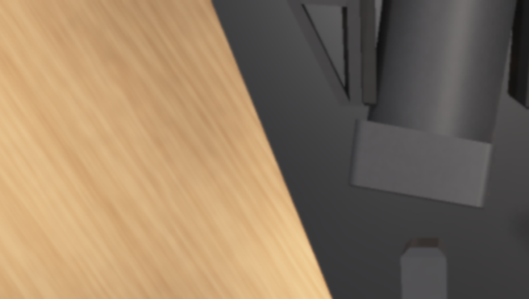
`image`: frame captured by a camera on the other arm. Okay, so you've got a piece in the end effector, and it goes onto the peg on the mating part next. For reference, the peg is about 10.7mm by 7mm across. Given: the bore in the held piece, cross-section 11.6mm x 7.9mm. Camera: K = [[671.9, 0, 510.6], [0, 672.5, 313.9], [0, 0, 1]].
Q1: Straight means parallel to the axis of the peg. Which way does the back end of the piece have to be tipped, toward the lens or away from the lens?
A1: Toward the lens
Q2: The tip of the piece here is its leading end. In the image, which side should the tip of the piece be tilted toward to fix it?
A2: Right
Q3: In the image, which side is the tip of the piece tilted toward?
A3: Left
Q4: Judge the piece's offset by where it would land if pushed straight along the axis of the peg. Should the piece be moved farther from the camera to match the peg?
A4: Yes
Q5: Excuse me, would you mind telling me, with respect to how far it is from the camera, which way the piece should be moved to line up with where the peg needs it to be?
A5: Farther from the camera
